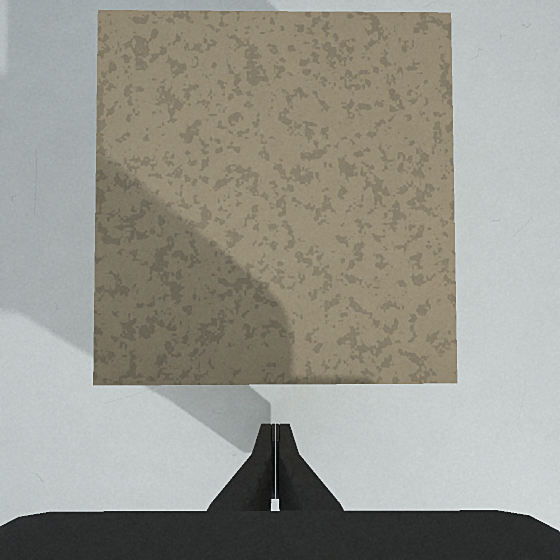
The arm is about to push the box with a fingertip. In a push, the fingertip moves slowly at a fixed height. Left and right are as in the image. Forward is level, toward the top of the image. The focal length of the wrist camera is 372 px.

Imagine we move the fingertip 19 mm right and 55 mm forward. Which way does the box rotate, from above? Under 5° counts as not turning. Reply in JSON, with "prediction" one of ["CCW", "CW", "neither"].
{"prediction": "CCW"}
